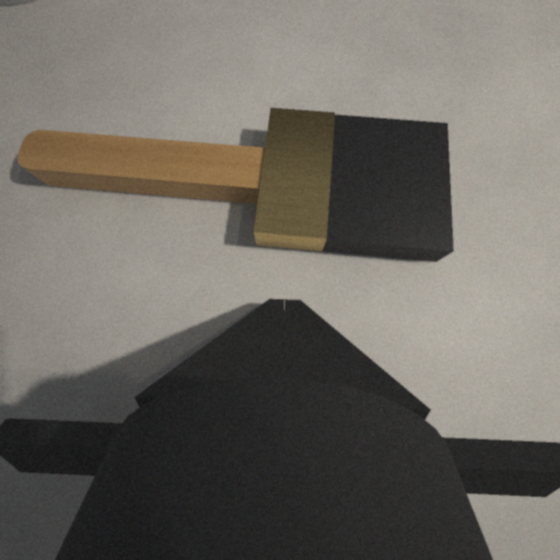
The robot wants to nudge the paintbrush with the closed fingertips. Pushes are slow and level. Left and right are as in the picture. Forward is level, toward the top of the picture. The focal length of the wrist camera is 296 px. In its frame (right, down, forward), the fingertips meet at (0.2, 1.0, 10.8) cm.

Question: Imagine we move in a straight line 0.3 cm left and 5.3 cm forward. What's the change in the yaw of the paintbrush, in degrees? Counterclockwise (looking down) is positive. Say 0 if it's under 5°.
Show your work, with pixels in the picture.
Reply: The push goes from (284, 307) to (277, 178).
In the picture, it goes mostly up.
The center of mass is at (277, 177).
The push's line passes through the center of mass.
Pushing up, through the center of mass, slides it with almost no turn.
Answer: 0

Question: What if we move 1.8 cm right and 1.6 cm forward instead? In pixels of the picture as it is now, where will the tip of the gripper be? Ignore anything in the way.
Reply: (331, 265)

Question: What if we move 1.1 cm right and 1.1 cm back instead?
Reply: (315, 336)

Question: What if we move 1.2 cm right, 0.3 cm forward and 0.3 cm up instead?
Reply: (317, 298)
